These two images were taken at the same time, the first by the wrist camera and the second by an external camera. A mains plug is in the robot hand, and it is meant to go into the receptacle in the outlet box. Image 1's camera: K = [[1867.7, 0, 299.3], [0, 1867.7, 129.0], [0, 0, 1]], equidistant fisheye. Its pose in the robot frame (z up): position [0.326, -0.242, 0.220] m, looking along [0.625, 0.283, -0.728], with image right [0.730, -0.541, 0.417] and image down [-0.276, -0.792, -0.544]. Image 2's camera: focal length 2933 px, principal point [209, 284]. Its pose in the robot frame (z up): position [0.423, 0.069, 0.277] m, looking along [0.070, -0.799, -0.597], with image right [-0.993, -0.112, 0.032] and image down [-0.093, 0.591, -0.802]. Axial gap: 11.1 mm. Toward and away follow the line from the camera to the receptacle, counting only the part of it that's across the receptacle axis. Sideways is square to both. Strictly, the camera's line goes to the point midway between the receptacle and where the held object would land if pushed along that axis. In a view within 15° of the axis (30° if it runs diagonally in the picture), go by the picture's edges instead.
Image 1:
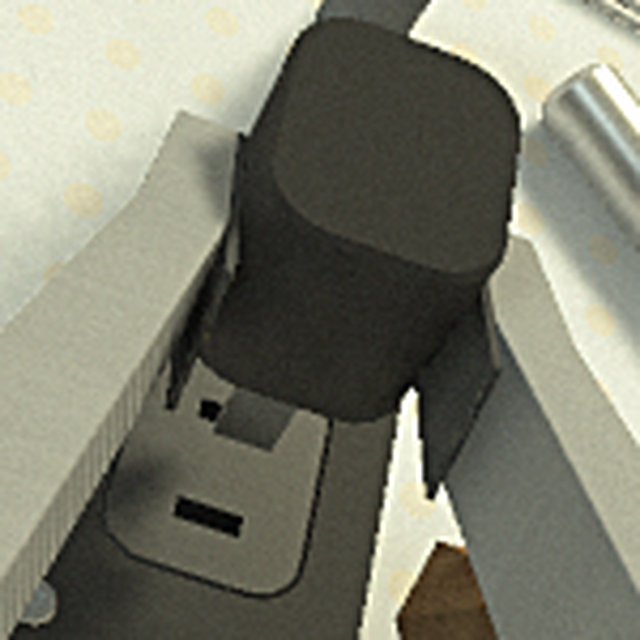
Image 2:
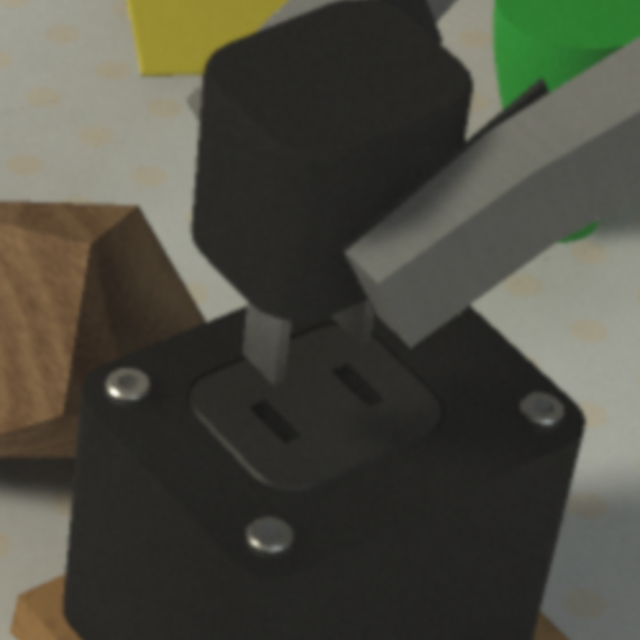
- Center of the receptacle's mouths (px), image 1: [220, 466]
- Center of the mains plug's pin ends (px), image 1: [253, 389]
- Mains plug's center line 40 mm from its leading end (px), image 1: [391, 155]
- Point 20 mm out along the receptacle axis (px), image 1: [279, 378]
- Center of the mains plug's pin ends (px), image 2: [306, 349]
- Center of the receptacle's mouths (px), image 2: [316, 403]
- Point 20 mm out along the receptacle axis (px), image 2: [336, 280]
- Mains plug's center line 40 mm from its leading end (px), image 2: [337, 89]
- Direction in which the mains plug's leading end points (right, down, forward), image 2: [-0.06, 0.73, 0.68]
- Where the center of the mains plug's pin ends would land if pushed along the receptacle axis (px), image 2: [296, 416]
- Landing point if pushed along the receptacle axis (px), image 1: [222, 437]
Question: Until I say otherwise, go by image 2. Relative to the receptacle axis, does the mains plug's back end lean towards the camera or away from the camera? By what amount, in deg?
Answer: Towards, 2°
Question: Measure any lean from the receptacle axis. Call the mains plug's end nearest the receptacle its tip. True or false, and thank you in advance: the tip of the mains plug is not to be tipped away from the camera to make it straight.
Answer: True
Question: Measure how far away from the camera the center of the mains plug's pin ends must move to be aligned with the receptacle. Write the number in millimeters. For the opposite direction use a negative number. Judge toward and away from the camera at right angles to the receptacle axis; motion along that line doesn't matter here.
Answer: 2.9
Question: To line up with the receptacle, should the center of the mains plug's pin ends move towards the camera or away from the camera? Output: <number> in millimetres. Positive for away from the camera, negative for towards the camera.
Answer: 2.9
